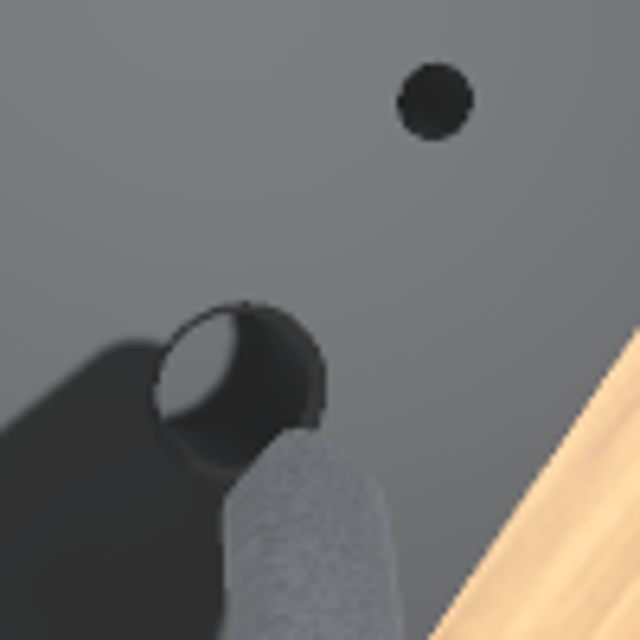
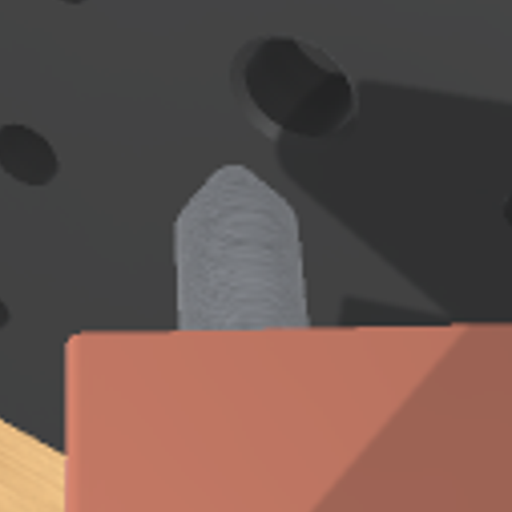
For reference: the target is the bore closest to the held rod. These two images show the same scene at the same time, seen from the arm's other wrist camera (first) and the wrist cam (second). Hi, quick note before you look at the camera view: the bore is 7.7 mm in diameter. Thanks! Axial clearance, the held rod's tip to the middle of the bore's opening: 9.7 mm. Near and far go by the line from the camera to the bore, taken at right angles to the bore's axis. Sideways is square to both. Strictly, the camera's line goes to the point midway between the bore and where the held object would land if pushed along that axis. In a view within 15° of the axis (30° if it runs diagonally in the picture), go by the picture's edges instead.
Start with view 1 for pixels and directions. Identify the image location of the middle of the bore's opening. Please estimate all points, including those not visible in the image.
(238, 393)

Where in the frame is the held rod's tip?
(297, 450)

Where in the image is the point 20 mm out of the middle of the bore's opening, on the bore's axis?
(372, 515)

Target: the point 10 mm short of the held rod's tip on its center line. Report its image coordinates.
(313, 605)

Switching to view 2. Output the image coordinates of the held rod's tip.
(232, 180)

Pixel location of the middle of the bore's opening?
(293, 93)

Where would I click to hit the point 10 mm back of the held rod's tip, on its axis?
(241, 295)

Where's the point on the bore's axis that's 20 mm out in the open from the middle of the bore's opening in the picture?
(156, 282)

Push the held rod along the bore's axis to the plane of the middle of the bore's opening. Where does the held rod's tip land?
(295, 94)

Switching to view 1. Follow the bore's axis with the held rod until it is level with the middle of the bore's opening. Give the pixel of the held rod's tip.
(237, 395)

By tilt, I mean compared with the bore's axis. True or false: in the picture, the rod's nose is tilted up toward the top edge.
True

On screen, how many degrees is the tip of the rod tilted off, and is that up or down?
24.9°, up

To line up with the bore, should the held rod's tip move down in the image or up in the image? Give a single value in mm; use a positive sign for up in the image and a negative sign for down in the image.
0.1

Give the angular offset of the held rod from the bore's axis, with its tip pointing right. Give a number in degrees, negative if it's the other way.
11.8

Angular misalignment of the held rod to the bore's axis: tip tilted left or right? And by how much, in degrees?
11.8 deg right
